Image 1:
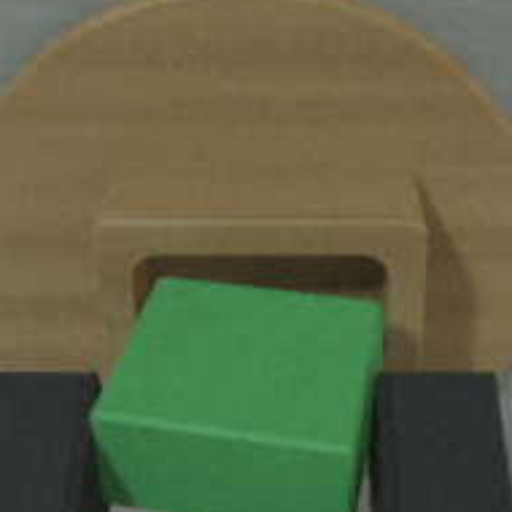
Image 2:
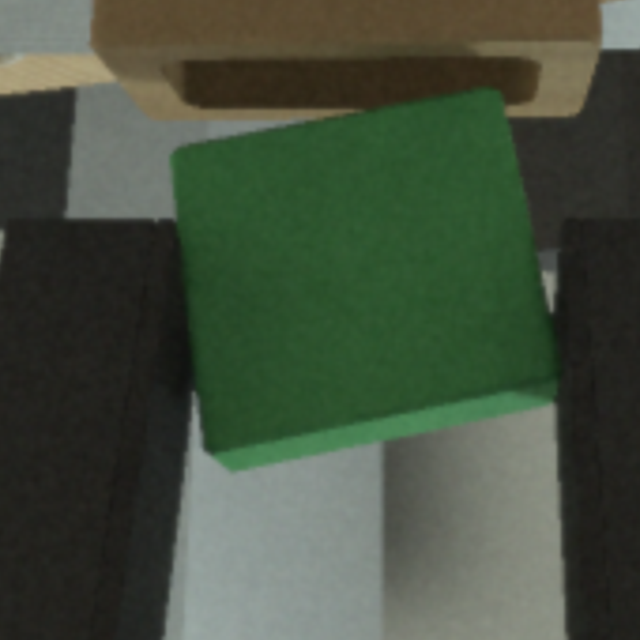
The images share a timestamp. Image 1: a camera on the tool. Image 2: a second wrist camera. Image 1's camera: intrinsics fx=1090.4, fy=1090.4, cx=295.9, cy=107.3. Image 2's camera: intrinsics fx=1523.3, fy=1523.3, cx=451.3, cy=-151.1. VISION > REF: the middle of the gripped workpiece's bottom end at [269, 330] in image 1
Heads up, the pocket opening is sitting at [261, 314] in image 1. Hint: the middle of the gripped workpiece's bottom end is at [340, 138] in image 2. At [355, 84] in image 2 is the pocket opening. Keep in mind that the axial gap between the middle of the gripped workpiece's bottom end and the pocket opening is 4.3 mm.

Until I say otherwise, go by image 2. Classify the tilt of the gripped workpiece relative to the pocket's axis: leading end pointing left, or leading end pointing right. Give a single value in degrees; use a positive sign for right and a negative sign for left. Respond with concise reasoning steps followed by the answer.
Leading end at [340, 138]
20 mm back along its center line: [382, 388]
If it were straight, that would be at [336, 395]
The difference has a component of 46.6 px right
At about 13.04 px/mm, that's 46.6 / 13.04 = 3.6 mm
Its tail end leans asin(3.6 / 20) = 10° that way, so its leading end points left
=> -10
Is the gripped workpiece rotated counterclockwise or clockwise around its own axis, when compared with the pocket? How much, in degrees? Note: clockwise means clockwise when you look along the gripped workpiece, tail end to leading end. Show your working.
Across its leading end, its midline runs from [185, 168] to [492, 108]
Matched to the pocket, that would run from [185, 168] to [492, 108]
So it's rolled about 0°
=> 0°
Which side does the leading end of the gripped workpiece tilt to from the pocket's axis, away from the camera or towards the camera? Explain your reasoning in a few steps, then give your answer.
If it were straight, the gripped workpiece would be seen about 78° from end-on
It's seen about 72° from end-on
Its tail end leans 78 - 72 = 6° towards the camera, so its leading end points away from the camera
=> Away
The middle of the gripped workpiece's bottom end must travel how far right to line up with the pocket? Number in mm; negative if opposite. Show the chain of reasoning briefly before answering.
Leading end at [340, 138], pocket at [355, 84]
Gap along the axis ≈ 4.3 mm
Pushed straight in, it lands at [341, 86]
Its miss has a component of 13.5 px left
Scale that way ≈ 12.04 px/mm
Offset = 13.5 / 12.04 = 1.1 mm
=> +1.1
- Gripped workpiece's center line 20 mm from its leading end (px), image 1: [227, 457]
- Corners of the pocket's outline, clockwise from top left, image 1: [130, 254], [389, 254], [385, 372], [139, 371]
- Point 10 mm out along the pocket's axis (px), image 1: [257, 365]
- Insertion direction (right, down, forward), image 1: [0.01, -0.40, 0.92]
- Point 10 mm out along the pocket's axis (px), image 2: [353, 206]
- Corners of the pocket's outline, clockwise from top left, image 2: [152, 60], [544, 55], [534, 106], [187, 110]
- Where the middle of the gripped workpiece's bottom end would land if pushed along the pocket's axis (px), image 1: [271, 309]
